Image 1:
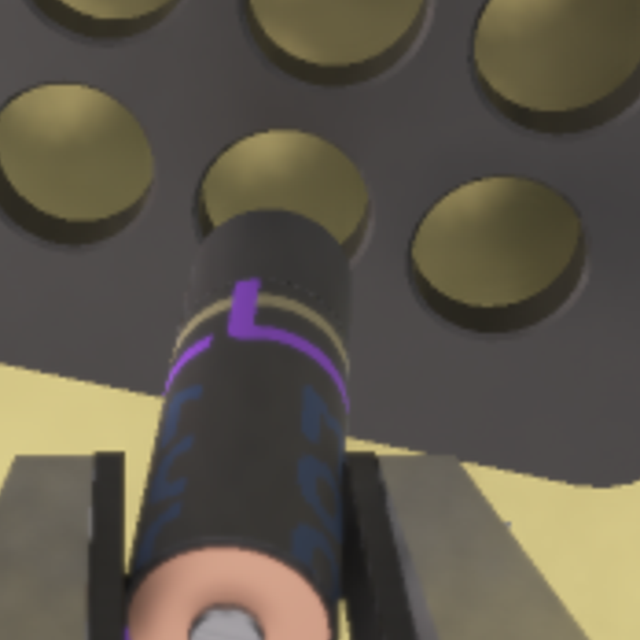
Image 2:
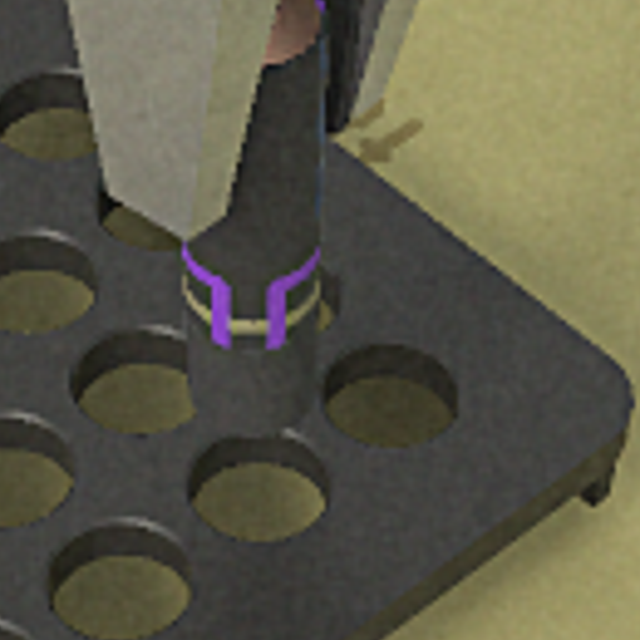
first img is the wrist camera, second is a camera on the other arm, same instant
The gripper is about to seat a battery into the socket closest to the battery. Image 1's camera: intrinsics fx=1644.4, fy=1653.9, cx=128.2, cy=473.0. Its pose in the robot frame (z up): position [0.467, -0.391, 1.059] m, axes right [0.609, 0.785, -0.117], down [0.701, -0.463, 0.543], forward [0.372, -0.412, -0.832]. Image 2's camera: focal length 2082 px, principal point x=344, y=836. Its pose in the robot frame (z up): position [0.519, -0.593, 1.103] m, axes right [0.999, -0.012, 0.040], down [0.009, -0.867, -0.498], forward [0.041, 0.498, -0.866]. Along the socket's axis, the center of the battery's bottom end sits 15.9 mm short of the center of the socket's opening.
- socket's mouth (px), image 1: x=283, y=214
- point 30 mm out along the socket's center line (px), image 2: x=260, y=299
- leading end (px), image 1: x=270, y=281
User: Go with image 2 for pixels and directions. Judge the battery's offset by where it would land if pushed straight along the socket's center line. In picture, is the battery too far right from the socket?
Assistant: No
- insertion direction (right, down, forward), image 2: [-0.04, 0.50, 0.87]
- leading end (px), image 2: x=252, y=390
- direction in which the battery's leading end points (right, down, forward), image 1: [0.13, -0.54, 0.83]
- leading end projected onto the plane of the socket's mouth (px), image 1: x=278, y=208
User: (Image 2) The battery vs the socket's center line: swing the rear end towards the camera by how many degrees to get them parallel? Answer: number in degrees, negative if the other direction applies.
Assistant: 0
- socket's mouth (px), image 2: x=259, y=482
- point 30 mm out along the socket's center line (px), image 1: x=268, y=366
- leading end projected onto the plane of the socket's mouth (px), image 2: x=252, y=481
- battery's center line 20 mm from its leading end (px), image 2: x=251, y=259
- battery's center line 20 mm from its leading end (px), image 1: x=256, y=394
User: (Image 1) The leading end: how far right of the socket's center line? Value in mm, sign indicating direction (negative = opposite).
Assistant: -1
